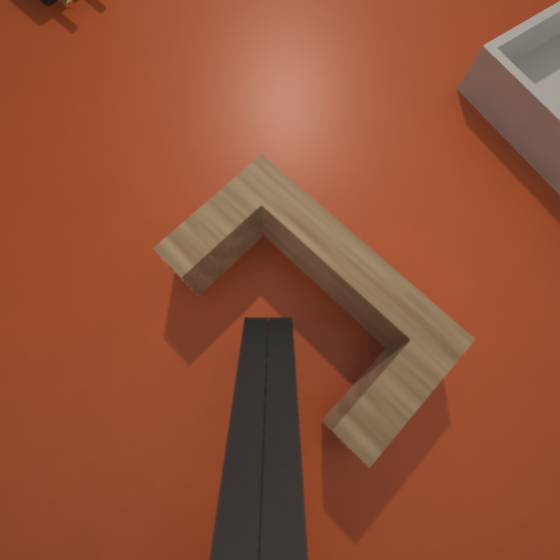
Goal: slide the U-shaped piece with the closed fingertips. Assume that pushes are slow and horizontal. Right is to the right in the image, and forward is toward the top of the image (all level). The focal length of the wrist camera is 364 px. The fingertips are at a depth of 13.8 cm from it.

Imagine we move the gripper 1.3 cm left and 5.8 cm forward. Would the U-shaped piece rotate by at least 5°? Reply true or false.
true

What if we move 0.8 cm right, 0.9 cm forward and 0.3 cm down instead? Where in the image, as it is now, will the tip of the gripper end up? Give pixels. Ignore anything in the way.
[290, 319]
